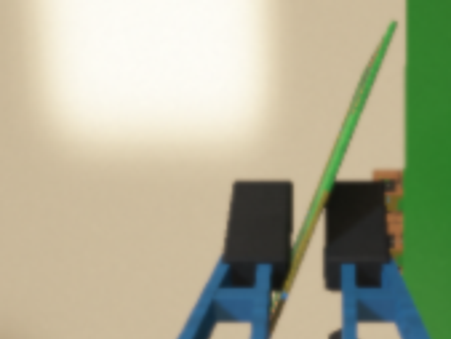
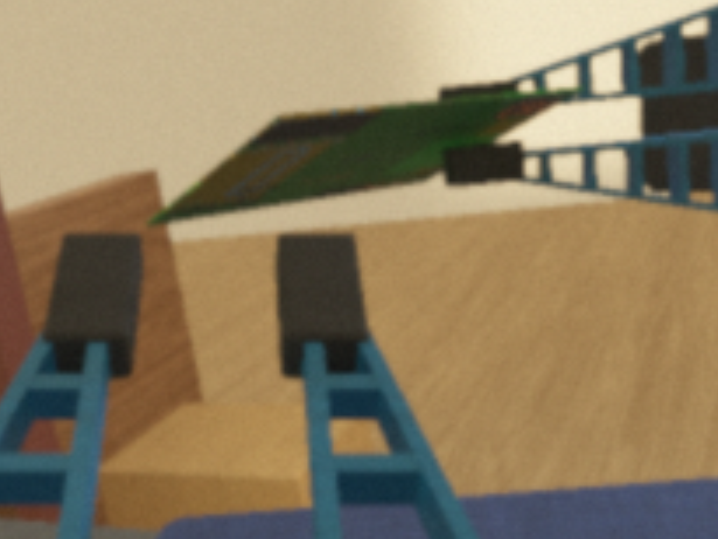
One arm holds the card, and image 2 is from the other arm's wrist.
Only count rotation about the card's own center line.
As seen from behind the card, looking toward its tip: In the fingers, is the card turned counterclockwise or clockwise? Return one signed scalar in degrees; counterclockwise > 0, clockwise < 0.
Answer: -21.9
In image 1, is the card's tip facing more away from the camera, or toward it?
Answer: Away
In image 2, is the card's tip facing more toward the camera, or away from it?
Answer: Toward
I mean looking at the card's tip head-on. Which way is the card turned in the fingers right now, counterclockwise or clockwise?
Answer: Counterclockwise
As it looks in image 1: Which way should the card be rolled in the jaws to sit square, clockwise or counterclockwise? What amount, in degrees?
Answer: Counterclockwise, 21.9 deg
